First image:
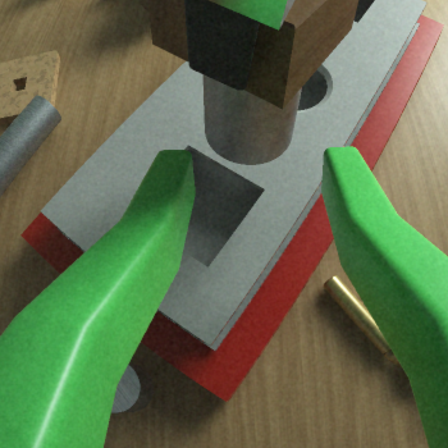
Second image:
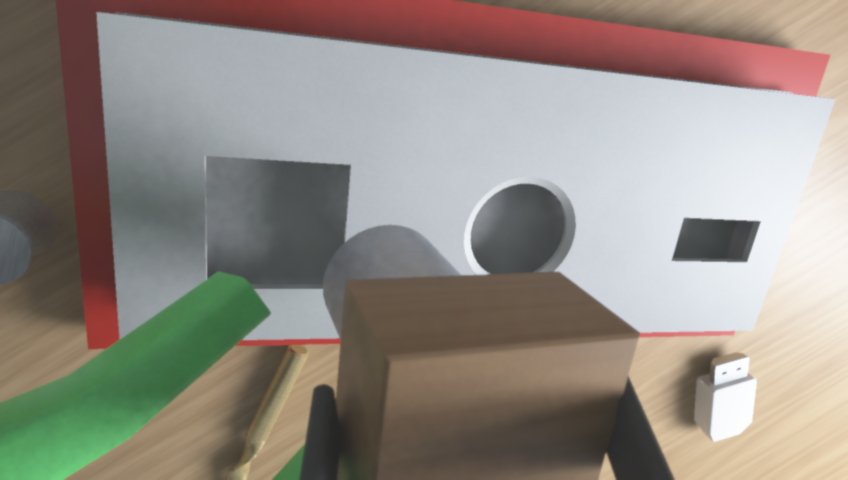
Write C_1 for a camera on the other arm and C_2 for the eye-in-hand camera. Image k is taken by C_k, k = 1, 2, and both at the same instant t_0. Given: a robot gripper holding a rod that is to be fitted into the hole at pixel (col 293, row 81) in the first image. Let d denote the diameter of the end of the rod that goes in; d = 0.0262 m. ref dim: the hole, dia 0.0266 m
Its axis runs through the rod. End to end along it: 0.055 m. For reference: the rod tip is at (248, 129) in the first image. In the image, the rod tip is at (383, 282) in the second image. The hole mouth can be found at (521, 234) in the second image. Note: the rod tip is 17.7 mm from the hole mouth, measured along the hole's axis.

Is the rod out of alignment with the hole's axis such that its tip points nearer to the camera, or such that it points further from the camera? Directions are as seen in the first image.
nearer
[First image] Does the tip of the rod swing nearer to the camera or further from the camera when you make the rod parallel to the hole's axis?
further
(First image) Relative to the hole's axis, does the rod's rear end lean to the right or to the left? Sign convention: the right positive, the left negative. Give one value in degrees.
3.4
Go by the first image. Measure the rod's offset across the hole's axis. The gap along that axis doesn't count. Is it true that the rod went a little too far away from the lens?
No
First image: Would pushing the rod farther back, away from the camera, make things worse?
No
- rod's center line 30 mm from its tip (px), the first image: (255, 50)
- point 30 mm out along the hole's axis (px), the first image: (299, 21)
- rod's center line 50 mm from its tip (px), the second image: (485, 437)
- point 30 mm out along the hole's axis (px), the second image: (577, 285)
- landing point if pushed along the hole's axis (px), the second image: (370, 251)
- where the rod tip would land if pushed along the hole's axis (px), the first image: (249, 160)
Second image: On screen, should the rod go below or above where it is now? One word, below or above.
above
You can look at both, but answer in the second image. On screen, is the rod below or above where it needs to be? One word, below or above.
below
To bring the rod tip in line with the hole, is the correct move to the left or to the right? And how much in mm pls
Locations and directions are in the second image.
right, 39 mm
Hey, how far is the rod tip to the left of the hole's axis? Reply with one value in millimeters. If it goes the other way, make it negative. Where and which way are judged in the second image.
39
